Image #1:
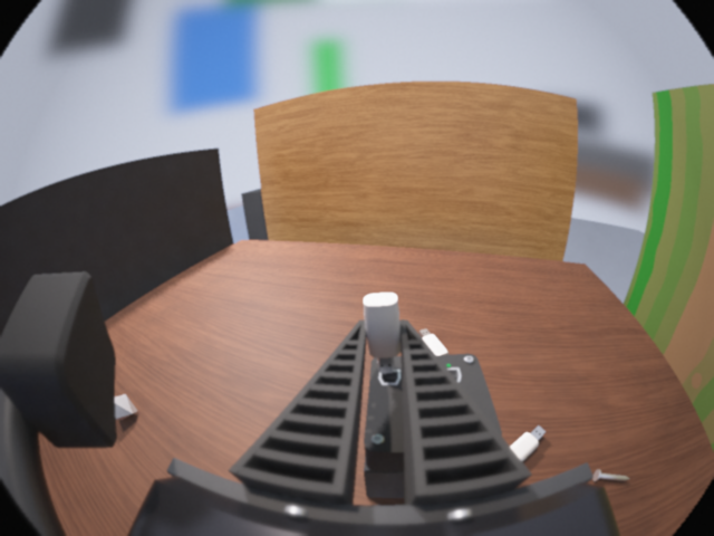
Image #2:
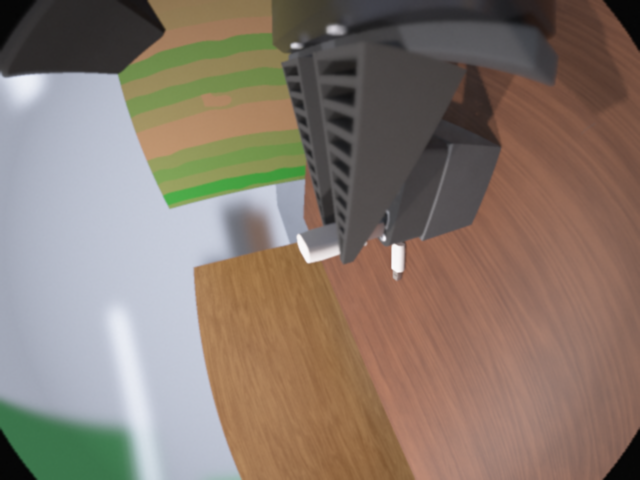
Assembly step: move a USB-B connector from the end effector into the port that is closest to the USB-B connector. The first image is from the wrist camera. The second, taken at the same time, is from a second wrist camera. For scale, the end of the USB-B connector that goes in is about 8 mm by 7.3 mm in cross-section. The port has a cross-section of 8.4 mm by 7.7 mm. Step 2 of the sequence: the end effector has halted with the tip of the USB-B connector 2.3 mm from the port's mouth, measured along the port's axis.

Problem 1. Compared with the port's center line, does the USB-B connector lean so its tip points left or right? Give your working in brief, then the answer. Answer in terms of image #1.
Tip at (386, 368)
30 mm back along its center line: (382, 320)
If it were straight, that would be at (387, 320)
The difference has a component of 4.9 px left
At about 2.33 px/mm, that's 4.9 / 2.33 = 2.1 mm
Its back end leans asin(2.1 / 30) = 4° that way, so its tip points right
=> right
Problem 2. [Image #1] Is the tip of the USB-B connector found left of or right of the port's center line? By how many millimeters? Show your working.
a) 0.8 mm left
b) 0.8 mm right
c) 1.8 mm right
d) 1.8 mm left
Tip at (386, 368), port at (389, 377)
Gap along the axis ≈ 2.3 mm
Pushed straight in, it lands at (386, 371)
Its miss has a component of 3.6 px left
Scale that way ≈ 2.01 px/mm
Offset = 3.6 / 2.01 = 1.8 mm
=> d
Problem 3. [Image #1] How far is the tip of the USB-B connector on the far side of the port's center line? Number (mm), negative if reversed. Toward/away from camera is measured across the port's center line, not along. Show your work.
Image #1: tip at (386, 368), port at (389, 377)
Image #2: tip at (379, 225), port at (383, 215)
Let g be the gap along the axis, d the offset away from image #1's camera, and s the offset to the right in image #1
s ≈ -1.8 mm
In image #1 it looks 4.5 mm out along the axis: 0.66 g + 0.75 d + 0.01 s = 4.5
In image #2 it looks 4.1 mm across the axis (down is positive): 0.74 d - 0.67 s = 4.1
Solving: g = 2.4 mm, d = 3.9 mm
=> 3.9
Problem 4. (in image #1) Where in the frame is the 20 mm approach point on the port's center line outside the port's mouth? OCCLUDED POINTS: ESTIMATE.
(390, 347)
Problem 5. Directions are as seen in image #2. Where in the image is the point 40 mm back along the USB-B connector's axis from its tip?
(304, 247)
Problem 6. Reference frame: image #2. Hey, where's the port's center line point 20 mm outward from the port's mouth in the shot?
(347, 223)
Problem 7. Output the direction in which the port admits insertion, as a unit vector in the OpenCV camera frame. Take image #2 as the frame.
[0.94, -0.23, 0.27]
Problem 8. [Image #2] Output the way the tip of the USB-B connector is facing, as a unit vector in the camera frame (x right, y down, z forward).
[0.91, -0.27, 0.31]
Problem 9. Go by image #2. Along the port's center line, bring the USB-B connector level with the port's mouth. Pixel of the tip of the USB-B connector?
(383, 224)
